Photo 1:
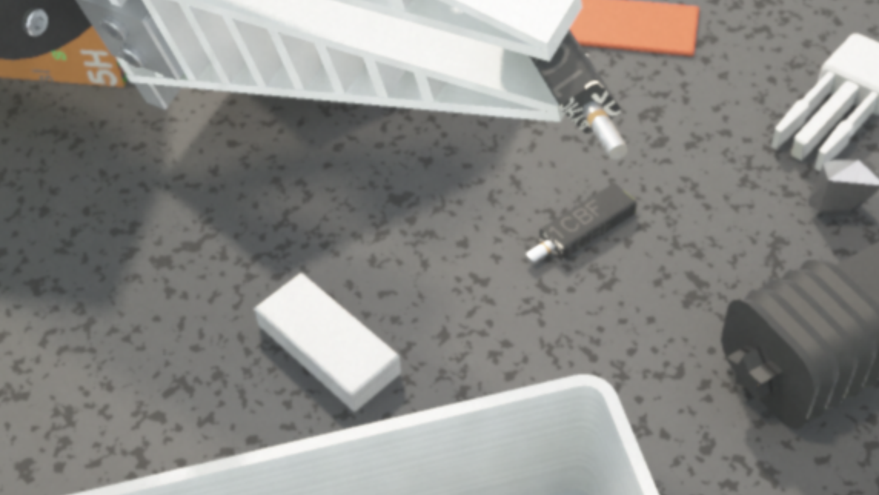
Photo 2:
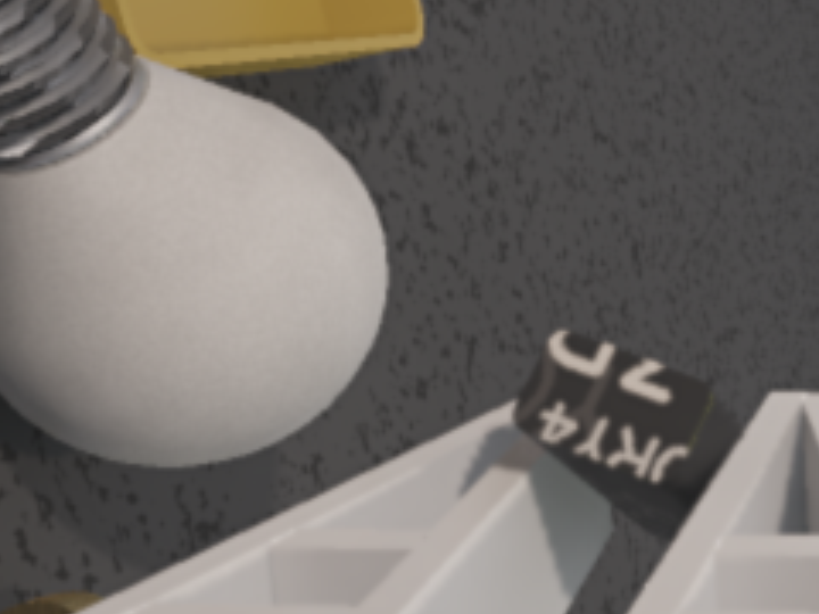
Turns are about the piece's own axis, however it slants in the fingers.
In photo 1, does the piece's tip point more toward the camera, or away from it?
toward
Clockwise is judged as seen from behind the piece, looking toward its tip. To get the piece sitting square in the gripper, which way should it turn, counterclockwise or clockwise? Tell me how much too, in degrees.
20° counterclockwise
